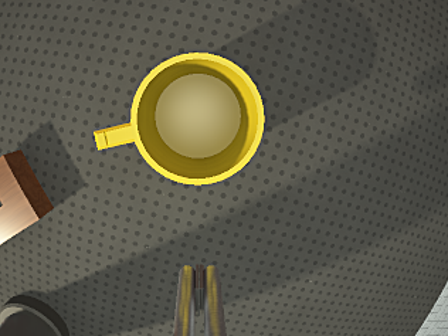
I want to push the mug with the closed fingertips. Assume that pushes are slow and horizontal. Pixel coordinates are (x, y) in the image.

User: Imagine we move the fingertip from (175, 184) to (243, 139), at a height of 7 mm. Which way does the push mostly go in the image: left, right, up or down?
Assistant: right

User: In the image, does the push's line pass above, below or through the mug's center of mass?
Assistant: Below it

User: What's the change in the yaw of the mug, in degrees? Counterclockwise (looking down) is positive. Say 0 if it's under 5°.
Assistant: 47
